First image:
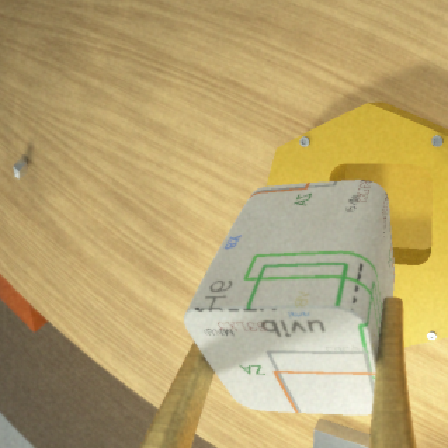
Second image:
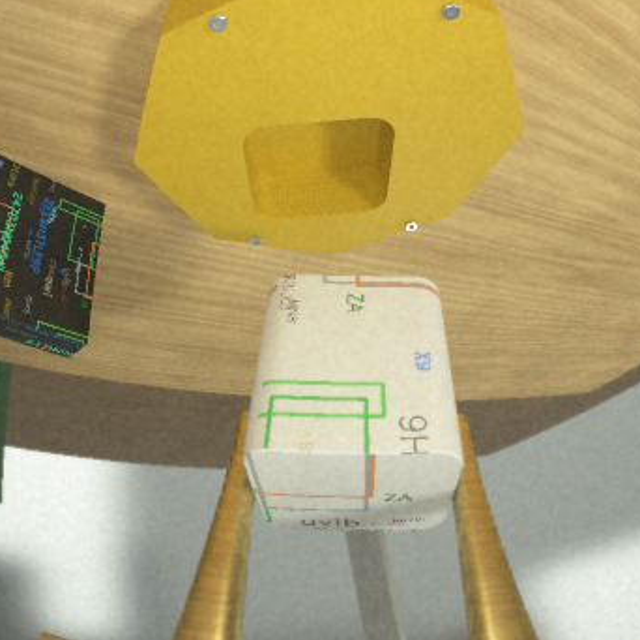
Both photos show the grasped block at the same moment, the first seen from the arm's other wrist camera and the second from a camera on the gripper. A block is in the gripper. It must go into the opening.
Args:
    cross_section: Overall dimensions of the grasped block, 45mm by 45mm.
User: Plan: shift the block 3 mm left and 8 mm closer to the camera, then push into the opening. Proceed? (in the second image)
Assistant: Not yet. Swing the block's tail end 8 degrees right and 18 degrees farther from the camera, pivoting on its leading end. Then make that move, and push it straight in.
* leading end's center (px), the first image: x=324, y=241
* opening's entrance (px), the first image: x=380, y=215
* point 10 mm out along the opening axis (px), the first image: x=373, y=222
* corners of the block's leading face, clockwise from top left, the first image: x=243, y=188, x=387, y=178, x=396, y=289, x=278, y=291
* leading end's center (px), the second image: x=354, y=332
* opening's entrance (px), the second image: x=320, y=173
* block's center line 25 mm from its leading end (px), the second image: x=353, y=406
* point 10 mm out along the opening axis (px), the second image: x=323, y=197
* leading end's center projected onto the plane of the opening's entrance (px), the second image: x=331, y=186
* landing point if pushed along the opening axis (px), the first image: x=371, y=199
